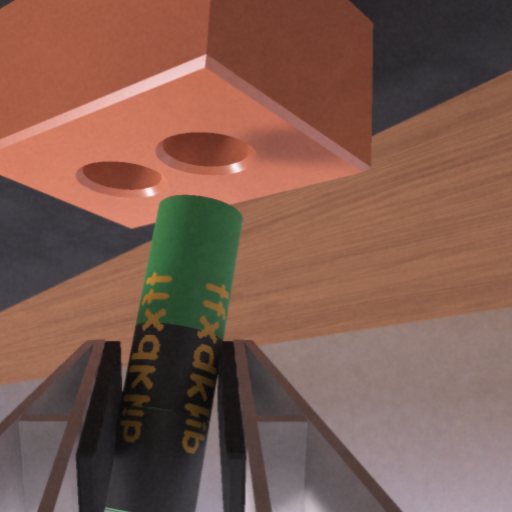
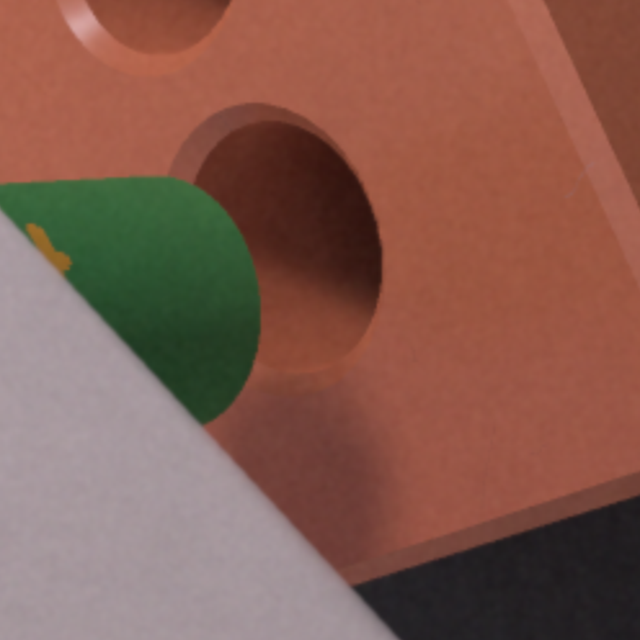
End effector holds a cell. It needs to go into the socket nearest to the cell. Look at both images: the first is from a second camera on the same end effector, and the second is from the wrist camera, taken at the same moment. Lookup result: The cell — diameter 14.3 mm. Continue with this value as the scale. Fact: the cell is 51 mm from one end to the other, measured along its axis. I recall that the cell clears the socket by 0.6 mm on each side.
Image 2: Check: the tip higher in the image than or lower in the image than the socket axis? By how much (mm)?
Lower, 1.8 mm
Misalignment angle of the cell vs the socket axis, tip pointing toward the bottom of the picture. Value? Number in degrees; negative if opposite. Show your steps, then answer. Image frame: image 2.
Tip at (166, 303)
10 mm back along its center line: (33, 316)
If it were straight, that would be at (28, 333)
The difference has a component of 15.1 px toward the top of the picture
At about 18.95 px/mm, that's 15.1 / 18.95 = 0.8 mm
Its tail end leans asin(0.8 / 10) = 5° that way, so its tip points toward the bottom of the picture
Answer: 5
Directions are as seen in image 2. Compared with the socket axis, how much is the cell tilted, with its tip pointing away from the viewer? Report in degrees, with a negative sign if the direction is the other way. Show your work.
Tip at (166, 303)
10 mm back along its center line: (33, 316)
If it were straight, that would be at (28, 333)
The difference has a component of 7.2 px toward the viewer
At about 12.06 px/mm, that's 7.2 / 12.06 = 0.6 mm
Its tail end leans asin(0.6 / 10) = 3° that way, so its tip points away from the viewer
Answer: 3
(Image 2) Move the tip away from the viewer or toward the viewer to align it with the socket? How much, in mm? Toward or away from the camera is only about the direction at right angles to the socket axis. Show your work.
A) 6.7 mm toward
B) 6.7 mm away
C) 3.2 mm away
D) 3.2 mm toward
Image 2: tip at (166, 303), socket at (265, 250)
Image 1: tip at (201, 210), socket at (205, 155)
Let g be the gap along the axis, d the offset away from image 2's camera, and s the offset downward in image 2
s ≈ 1.8 mm
In image 2 it looks 5.9 mm out along the axis: 0.7 g + 0.72 d - 0.01 s = 5.9
In image 1 it looks 9.2 mm out along the axis: 0.91 g + 0.35 d - 0.21 s = 9.2
Solving: g = 11.8 mm, d = -3.2 mm
Answer: C
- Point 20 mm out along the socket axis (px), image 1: (198, 264)
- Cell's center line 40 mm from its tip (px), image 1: (158, 450)
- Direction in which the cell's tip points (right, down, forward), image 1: [0.17, -0.95, 0.26]
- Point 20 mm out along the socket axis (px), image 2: (9, 303)
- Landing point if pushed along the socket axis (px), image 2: (312, 271)
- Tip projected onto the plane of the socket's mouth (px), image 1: (205, 145)
